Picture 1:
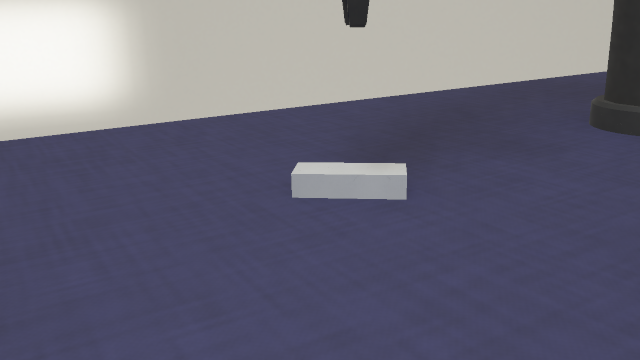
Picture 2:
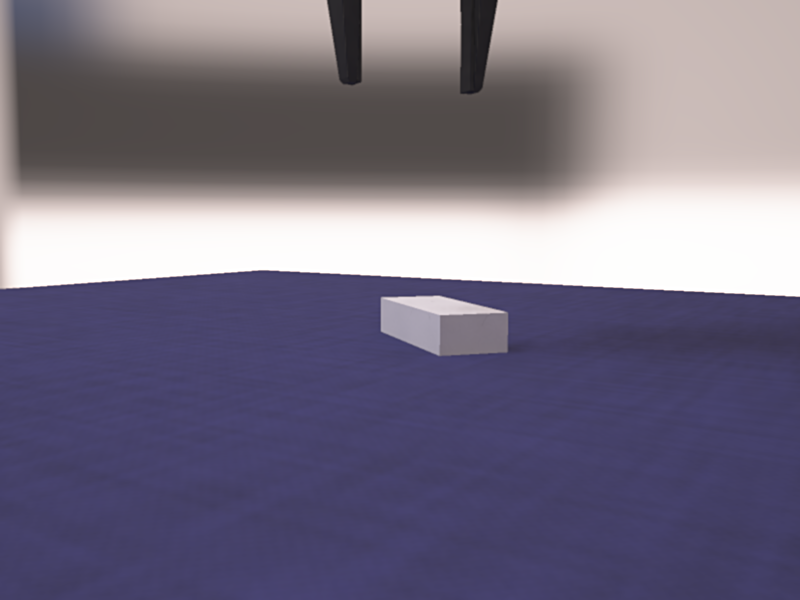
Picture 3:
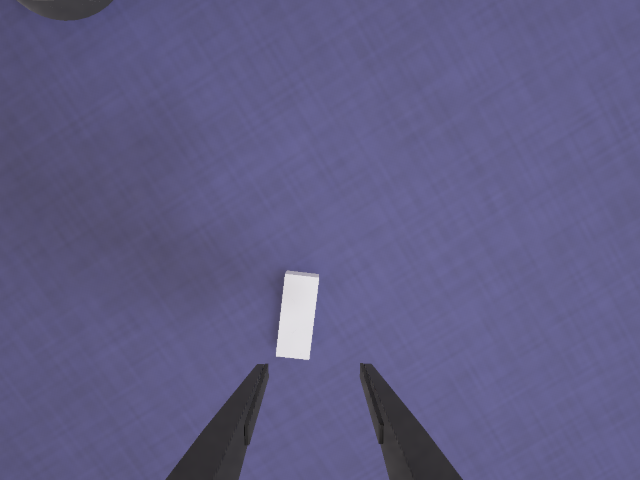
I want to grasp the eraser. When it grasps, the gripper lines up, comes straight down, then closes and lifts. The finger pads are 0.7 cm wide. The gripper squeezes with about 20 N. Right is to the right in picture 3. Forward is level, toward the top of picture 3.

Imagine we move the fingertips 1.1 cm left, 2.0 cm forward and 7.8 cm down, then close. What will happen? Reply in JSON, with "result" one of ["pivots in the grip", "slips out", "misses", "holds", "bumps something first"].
{"result": "holds"}
